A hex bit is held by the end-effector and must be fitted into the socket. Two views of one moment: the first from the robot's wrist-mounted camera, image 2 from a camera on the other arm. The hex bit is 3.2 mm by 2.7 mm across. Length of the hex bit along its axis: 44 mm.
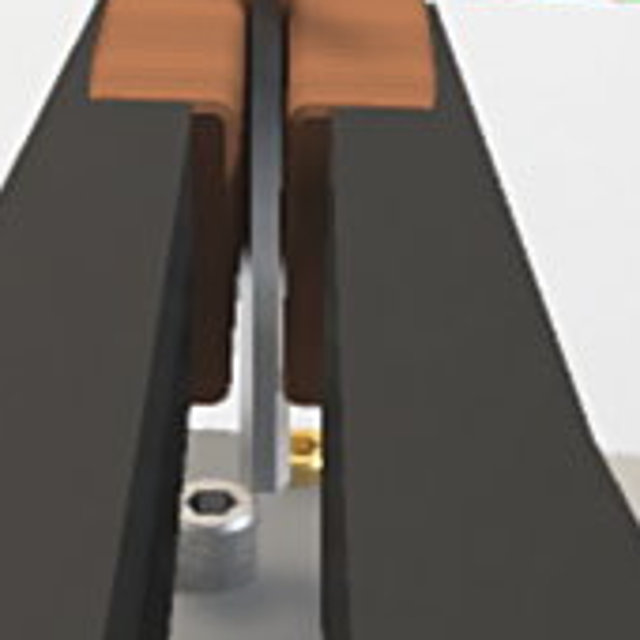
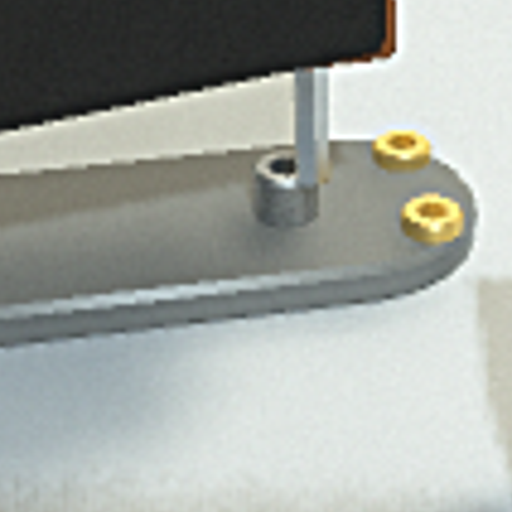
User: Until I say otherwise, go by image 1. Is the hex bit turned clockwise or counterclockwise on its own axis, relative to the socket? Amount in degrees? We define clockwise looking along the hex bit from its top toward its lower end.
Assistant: Hard to tell from this view: probably between 6° clockwise and 26° counterclockwise. A closer look or another angle would help.
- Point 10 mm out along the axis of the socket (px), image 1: (213, 360)
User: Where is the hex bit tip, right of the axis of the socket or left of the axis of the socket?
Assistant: Right
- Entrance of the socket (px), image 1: (211, 501)
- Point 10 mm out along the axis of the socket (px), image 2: (281, 65)
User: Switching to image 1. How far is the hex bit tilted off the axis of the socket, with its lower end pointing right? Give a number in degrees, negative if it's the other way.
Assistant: +1
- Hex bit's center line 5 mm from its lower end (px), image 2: (311, 129)
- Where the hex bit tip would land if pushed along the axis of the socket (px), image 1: (264, 486)
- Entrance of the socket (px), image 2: (285, 165)
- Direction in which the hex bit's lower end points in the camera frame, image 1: [-0.04, 0.91, 0.40]
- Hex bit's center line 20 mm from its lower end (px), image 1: (266, 195)
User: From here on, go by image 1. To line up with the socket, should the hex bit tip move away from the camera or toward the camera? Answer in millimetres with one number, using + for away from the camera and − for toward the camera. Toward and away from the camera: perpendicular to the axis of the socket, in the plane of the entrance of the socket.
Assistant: -2
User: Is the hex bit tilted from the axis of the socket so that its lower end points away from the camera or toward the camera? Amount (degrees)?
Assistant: 0°
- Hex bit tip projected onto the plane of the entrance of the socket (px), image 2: (313, 181)
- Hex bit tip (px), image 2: (313, 179)
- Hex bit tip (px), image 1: (264, 483)
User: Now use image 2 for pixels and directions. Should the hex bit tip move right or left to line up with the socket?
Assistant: Left
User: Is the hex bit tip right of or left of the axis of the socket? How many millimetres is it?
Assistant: 2 mm right
